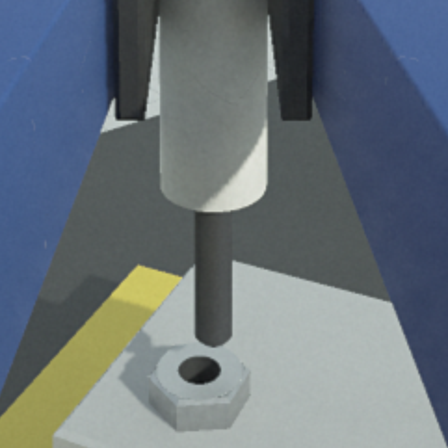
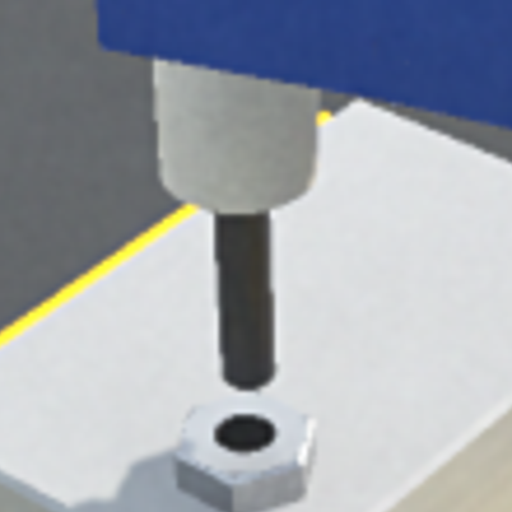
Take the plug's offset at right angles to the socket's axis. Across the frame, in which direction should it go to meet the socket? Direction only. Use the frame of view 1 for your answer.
left
